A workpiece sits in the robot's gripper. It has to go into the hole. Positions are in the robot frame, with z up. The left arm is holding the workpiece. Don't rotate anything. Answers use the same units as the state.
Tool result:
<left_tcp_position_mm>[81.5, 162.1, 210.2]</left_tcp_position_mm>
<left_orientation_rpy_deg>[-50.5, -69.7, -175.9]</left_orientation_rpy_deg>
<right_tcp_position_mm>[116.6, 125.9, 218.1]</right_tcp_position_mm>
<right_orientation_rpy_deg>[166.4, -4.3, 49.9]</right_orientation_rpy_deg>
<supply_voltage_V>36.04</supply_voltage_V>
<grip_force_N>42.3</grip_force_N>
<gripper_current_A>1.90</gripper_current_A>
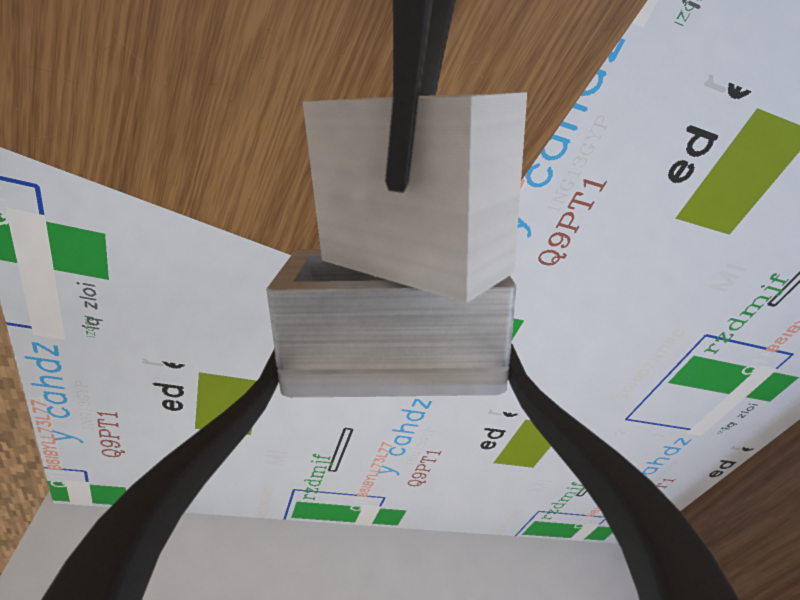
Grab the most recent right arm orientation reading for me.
[166.4, -4.3, 49.9]
